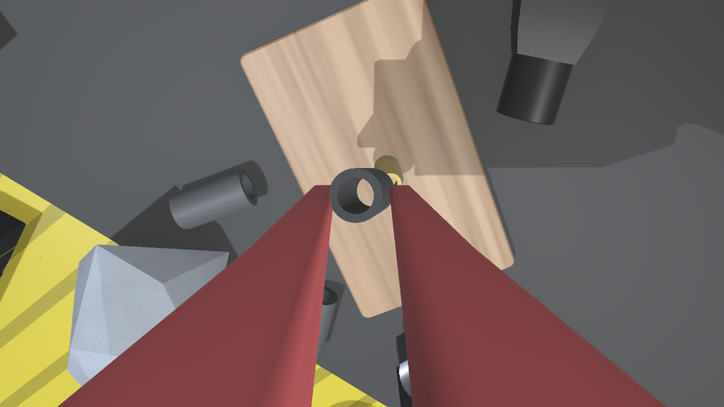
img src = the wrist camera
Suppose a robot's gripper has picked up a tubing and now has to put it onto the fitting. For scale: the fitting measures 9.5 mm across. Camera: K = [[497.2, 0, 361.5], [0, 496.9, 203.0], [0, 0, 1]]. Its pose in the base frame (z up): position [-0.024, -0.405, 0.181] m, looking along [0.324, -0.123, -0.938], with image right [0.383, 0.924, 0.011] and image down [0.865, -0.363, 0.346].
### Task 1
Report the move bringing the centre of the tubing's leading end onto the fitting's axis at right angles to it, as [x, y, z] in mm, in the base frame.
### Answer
[1.9, 5.9, 0.0]
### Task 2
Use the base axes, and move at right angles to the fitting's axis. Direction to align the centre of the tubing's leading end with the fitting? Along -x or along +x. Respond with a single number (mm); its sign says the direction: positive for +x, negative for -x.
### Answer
1.9
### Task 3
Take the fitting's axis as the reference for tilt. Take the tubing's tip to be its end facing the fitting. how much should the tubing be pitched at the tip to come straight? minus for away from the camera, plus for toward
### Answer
+18°
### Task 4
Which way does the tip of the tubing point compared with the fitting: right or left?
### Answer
Right
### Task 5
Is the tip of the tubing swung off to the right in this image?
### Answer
Yes.
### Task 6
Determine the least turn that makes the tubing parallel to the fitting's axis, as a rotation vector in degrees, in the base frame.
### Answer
[-4, 19, 0]
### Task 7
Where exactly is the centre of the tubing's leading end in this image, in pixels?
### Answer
(372, 190)
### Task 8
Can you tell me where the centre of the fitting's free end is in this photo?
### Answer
(390, 183)
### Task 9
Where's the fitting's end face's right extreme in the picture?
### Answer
(401, 182)
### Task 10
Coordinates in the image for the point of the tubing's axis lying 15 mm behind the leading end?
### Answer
(363, 193)
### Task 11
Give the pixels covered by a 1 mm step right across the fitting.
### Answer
3.0
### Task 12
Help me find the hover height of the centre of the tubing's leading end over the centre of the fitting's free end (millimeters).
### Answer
5.5
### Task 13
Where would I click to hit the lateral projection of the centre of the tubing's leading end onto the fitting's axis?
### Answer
(391, 189)
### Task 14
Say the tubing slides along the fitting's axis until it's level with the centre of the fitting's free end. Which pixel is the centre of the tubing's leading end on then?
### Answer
(371, 185)
